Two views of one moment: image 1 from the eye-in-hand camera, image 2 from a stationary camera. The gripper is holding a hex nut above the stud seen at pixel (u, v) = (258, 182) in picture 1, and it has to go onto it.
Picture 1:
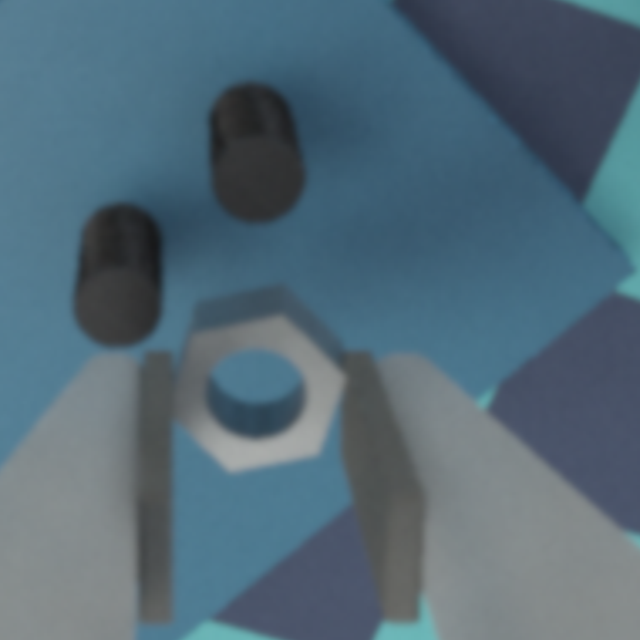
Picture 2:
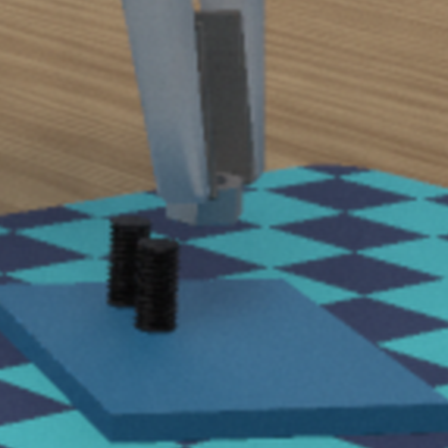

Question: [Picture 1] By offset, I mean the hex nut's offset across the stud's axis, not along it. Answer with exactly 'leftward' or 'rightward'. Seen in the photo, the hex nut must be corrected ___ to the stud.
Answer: rightward
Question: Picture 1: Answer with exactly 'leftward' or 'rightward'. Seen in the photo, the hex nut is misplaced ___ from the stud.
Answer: leftward
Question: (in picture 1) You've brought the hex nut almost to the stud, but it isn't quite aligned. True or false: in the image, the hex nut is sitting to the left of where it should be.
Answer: True
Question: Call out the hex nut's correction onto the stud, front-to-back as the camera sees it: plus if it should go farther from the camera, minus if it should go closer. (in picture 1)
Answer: -14.6 mm
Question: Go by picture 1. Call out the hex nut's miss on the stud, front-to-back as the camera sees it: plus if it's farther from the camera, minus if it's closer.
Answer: +14.6 mm
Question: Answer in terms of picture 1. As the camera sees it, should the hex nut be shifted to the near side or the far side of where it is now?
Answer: the near side
